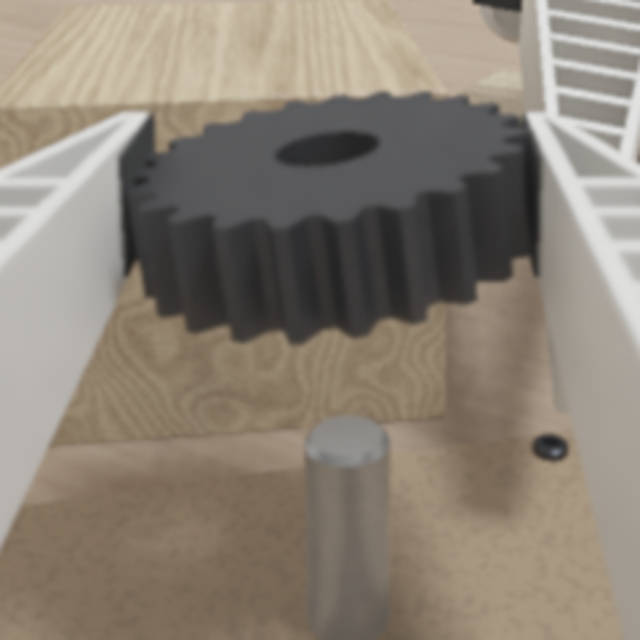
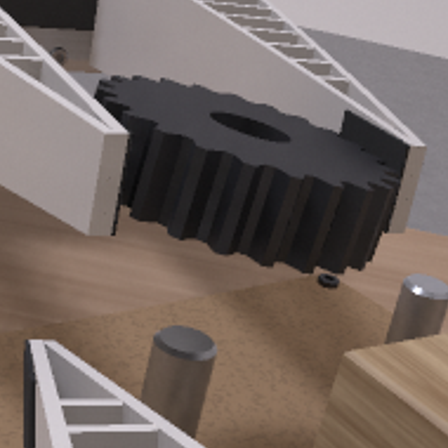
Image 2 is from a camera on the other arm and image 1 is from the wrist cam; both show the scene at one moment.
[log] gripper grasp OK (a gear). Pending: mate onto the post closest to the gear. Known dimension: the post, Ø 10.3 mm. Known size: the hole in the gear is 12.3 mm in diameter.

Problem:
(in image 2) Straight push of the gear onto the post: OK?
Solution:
Not yet. Tilt the gear's upper end 6 degrees left and 4 degrees toward the camera, pivoting on its lower end. Shift the gear 1.3 mm left and 1.0 mm away from the camera. Then slide it straight on.
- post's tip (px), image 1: (347, 435)
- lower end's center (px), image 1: (340, 247)
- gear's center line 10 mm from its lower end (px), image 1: (329, 166)
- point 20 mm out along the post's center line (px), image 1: (345, 278)
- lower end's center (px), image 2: (225, 205)
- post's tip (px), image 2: (186, 339)
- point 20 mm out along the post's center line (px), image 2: (213, 221)
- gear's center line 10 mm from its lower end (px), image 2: (246, 141)
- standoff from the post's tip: 23.2 mm
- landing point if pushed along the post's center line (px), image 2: (194, 343)
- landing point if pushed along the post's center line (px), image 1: (342, 428)

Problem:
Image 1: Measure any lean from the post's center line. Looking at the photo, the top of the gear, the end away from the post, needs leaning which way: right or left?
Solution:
right

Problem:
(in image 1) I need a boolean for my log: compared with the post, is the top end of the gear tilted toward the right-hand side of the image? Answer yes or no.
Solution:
no
